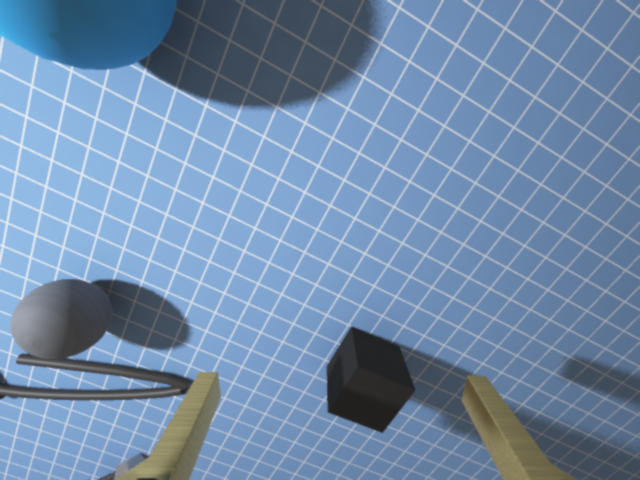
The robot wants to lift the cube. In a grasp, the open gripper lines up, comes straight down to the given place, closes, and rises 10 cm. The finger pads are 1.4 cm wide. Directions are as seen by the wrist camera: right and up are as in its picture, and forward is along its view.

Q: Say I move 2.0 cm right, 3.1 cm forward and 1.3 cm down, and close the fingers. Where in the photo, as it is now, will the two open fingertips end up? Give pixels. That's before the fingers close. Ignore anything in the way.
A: (275, 382) and (473, 384)

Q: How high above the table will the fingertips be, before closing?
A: 2.6 cm

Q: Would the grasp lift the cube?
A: Yes.

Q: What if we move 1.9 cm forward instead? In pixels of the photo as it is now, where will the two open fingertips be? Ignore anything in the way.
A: (232, 368) and (446, 371)

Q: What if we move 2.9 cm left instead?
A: (152, 384) and (397, 388)

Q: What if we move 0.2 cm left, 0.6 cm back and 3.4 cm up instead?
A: (210, 310) and (466, 314)
